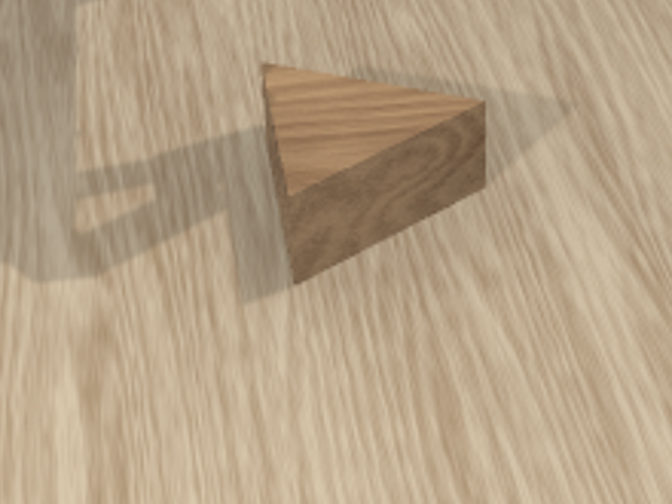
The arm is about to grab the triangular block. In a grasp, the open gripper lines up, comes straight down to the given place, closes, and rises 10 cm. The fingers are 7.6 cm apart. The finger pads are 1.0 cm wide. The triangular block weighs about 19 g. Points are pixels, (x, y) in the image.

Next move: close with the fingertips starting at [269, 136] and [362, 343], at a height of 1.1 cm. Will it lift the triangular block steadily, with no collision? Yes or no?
No
